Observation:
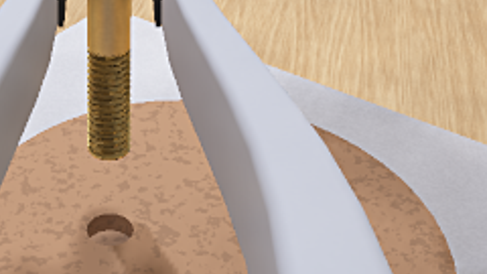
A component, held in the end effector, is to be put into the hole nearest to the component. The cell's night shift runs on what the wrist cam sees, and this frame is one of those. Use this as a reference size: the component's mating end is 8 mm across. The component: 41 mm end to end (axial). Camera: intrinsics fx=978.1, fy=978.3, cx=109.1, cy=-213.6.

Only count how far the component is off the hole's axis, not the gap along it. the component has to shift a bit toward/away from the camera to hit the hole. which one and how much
toward, 8 mm
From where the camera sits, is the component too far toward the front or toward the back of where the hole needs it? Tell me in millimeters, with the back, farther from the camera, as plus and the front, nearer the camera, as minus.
+8 mm
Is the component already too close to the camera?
No
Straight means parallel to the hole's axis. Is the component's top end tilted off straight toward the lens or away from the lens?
Away from the lens, 2 degrees.
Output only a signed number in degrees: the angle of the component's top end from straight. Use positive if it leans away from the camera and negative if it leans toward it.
2
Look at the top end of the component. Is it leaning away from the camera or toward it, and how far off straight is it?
Away from the camera, 2 degrees
